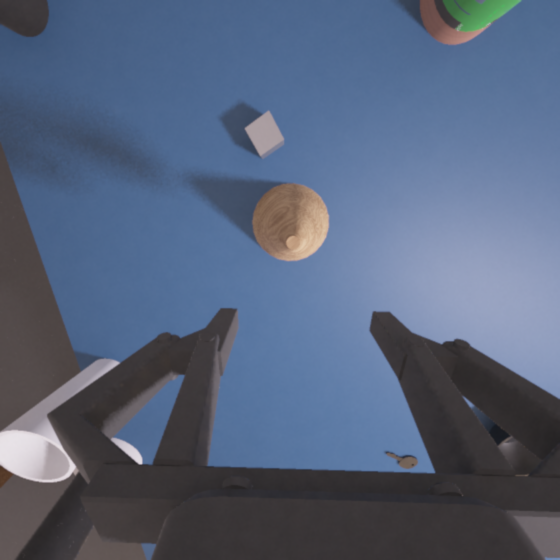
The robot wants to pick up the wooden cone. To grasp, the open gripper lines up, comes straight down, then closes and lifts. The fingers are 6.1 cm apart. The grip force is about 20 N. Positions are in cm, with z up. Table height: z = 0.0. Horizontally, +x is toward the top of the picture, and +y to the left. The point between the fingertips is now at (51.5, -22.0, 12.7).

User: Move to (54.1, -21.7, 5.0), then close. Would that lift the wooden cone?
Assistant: Yes

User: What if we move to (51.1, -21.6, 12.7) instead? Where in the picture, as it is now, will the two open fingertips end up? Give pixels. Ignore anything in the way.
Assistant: (230, 326) and (360, 329)

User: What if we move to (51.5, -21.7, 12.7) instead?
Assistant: (231, 318) and (364, 321)

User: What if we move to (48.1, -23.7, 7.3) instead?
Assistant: (278, 320) and (361, 322)

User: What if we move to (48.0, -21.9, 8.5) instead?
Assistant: (252, 331) and (341, 332)
